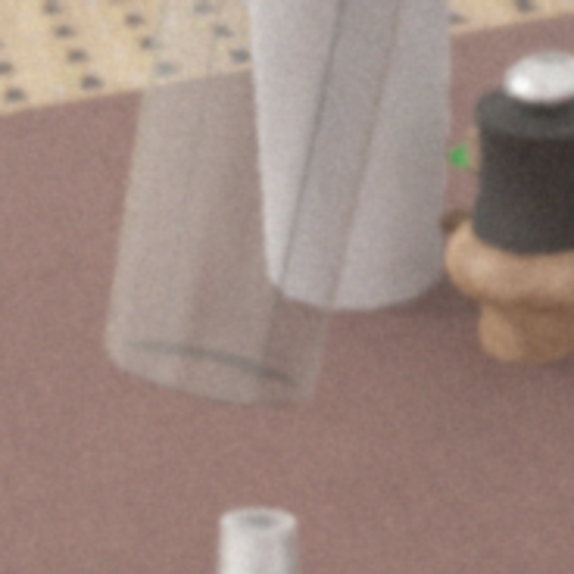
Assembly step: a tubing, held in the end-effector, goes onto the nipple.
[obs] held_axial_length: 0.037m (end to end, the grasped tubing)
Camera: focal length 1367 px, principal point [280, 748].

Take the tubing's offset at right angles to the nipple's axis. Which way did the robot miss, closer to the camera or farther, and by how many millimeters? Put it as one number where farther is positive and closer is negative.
+1 mm

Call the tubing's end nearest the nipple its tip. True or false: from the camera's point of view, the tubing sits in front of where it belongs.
False

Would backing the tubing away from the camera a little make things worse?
Yes

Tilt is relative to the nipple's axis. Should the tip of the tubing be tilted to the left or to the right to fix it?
The tip should be tilted to the right.

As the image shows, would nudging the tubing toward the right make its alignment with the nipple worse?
No

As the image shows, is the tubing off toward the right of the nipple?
No

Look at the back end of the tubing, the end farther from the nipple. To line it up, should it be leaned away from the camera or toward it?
Away
